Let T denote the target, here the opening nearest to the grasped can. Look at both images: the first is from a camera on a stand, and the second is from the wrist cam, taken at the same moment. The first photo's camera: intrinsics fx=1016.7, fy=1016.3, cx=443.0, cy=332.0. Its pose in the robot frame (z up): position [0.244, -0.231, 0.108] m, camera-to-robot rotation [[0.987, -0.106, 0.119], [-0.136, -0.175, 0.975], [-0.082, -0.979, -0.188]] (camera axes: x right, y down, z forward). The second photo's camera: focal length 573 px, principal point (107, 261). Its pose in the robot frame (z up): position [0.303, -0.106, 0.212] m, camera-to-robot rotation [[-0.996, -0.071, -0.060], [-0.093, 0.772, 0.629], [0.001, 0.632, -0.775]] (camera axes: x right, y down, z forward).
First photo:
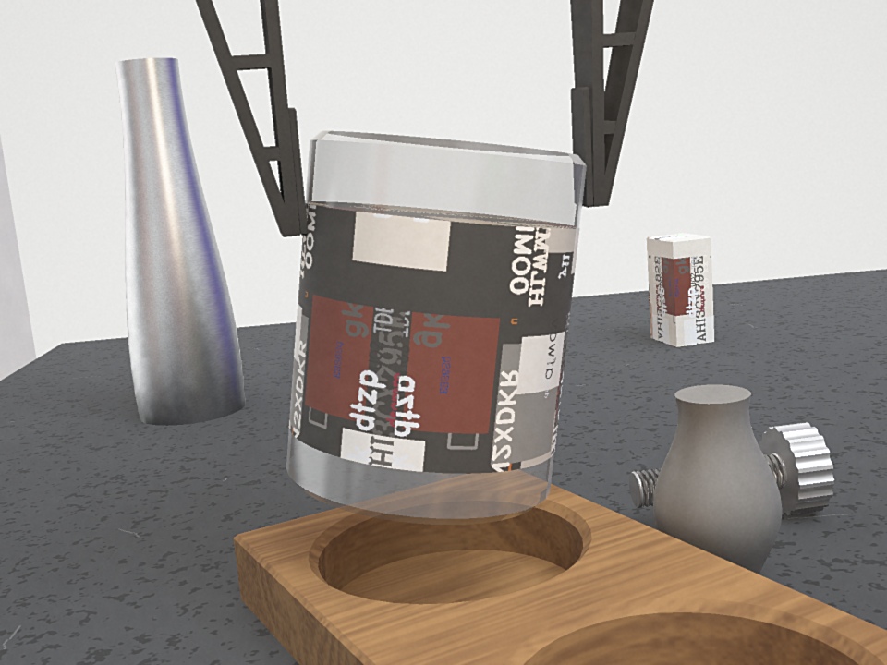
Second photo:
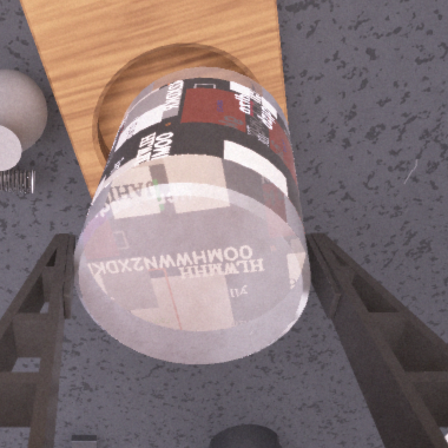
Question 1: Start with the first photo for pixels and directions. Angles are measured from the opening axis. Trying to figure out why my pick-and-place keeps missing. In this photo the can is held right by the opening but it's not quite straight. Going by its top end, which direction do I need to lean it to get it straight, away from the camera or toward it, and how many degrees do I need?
Toward the camera, 1.7°
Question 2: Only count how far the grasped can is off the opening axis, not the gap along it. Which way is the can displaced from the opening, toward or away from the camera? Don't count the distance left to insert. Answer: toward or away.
toward
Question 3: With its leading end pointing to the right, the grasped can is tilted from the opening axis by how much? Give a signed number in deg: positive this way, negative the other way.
-10.1
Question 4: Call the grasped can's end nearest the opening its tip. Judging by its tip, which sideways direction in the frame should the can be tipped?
Right
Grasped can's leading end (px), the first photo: (418, 482)
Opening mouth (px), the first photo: (449, 539)
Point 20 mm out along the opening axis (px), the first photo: (442, 456)
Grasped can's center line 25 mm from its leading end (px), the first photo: (428, 373)
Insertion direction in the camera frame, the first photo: [0.08, 0.98, 0.19]
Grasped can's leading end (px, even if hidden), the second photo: (201, 148)
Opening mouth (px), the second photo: (179, 131)
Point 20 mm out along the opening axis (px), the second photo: (184, 158)
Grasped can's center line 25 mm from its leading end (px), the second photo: (197, 185)
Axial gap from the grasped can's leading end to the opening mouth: 15.3 mm
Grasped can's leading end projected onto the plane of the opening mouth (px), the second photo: (196, 128)
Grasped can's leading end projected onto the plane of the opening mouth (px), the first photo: (424, 546)
